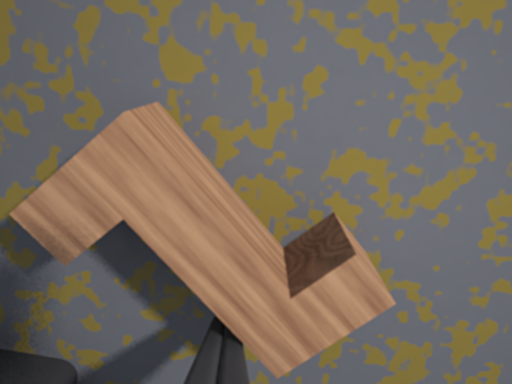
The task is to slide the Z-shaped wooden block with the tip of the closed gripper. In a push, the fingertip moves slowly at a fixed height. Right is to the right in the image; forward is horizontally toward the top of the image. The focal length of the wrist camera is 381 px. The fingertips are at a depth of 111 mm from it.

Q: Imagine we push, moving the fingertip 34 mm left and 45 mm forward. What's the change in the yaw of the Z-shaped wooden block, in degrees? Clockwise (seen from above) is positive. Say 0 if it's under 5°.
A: 14

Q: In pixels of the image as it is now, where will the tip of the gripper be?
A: [87, 169]
